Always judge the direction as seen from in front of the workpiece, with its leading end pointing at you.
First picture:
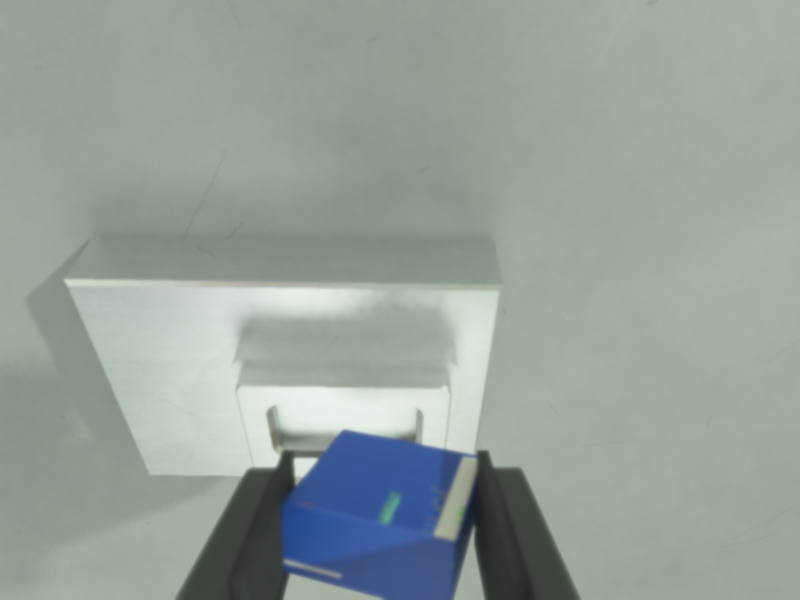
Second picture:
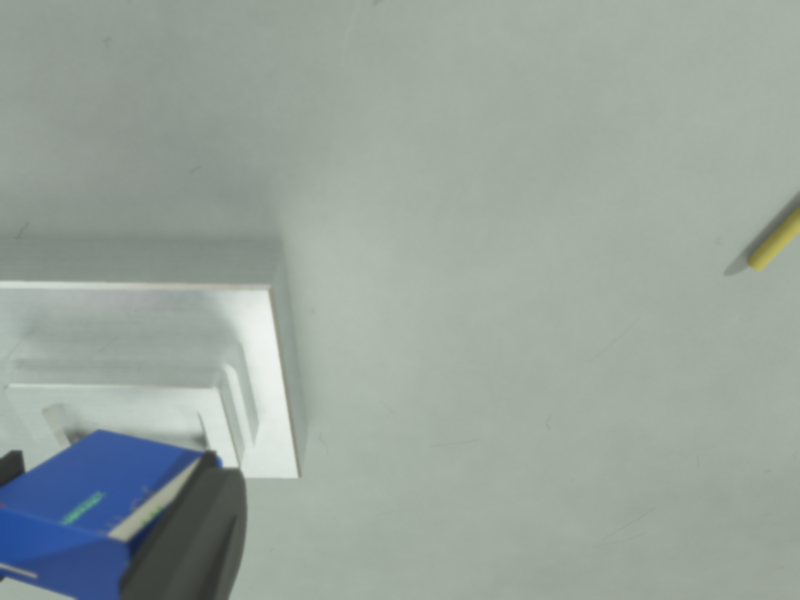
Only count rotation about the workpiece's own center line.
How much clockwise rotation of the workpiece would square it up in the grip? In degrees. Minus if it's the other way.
+4
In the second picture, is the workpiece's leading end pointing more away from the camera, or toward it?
away
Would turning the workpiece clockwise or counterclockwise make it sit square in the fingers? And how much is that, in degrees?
4° clockwise
